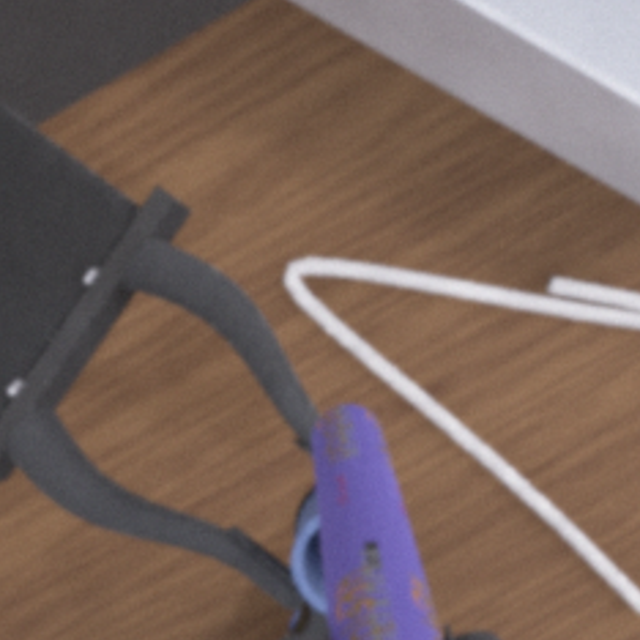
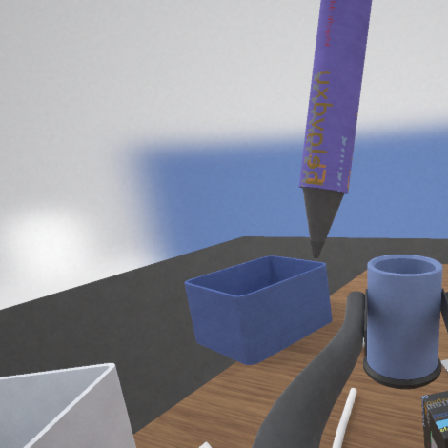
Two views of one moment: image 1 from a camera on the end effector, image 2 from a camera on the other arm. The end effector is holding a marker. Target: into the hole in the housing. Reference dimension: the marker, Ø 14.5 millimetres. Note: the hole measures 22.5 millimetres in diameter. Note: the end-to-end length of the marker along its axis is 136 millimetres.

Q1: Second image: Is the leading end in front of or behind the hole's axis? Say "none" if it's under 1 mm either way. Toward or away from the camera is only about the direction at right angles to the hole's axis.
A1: In front
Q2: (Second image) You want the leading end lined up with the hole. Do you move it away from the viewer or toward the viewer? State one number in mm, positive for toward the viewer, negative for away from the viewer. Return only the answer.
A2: -23.1
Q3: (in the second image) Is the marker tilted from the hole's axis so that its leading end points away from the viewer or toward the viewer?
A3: Toward
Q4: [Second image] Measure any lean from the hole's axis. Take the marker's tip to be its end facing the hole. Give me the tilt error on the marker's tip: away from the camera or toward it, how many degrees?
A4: Toward the camera, 9°
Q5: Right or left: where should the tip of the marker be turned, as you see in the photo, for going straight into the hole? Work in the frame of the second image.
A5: right
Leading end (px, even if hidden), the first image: (341, 409)
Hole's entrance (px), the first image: (349, 563)
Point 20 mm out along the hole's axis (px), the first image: (349, 585)
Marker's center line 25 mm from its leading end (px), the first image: (348, 445)
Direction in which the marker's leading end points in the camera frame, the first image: [0.01, -0.35, 0.94]
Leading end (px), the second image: (315, 258)
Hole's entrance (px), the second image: (404, 263)
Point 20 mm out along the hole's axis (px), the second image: (406, 209)
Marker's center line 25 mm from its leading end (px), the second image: (325, 174)
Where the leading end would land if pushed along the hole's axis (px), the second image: (316, 284)
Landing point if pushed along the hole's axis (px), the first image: (342, 406)
